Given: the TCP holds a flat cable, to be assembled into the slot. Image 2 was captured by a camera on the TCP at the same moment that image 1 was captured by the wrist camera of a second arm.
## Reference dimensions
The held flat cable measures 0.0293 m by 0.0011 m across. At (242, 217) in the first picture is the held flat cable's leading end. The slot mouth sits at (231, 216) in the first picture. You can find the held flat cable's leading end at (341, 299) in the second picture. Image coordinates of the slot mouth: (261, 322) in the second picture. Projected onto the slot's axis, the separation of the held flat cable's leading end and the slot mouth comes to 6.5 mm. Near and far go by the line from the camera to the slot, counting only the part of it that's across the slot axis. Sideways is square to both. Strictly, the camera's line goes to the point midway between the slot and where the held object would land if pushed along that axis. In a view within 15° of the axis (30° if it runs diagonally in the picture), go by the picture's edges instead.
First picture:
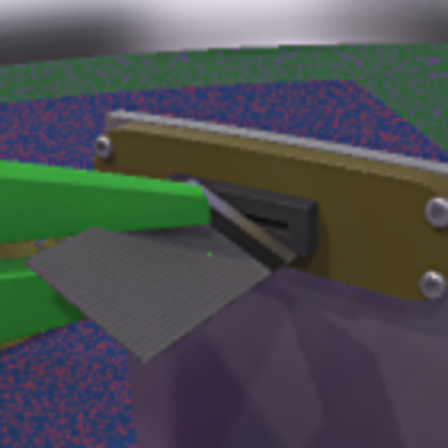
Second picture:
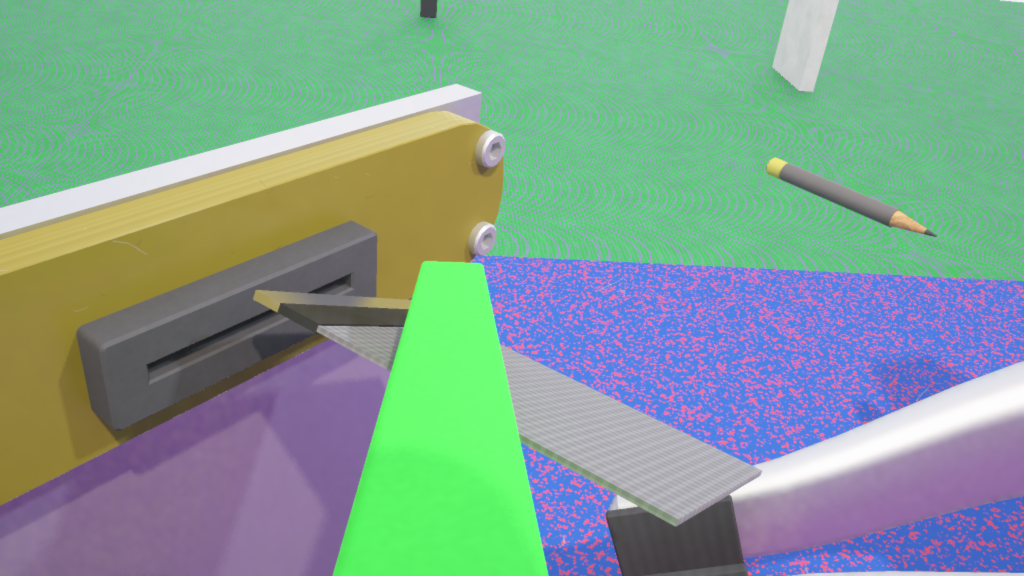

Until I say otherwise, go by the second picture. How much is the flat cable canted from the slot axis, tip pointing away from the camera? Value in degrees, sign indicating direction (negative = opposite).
-1
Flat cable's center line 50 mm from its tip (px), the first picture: (90, 306)
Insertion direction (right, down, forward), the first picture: [0.56, -0.42, 0.71]
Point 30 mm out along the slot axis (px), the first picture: (146, 262)
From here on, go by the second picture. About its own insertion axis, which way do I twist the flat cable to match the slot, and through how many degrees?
Counterclockwise, through 26 degrees.
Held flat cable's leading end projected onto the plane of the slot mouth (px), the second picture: (308, 280)
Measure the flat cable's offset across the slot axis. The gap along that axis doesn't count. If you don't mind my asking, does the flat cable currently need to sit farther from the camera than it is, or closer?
closer
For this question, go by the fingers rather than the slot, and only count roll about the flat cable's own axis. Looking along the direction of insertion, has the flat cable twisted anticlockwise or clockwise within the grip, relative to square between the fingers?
clockwise
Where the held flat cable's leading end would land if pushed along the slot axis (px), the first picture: (258, 208)
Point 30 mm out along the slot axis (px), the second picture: (436, 435)
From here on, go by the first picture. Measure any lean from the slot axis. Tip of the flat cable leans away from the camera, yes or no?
Yes
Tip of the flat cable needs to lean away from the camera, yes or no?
No
